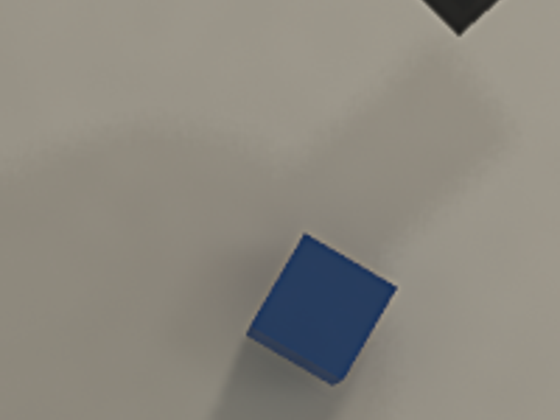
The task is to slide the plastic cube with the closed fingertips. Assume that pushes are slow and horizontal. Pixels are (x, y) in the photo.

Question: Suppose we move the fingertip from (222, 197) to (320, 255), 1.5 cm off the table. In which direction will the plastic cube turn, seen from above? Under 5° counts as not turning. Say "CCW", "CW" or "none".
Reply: CW
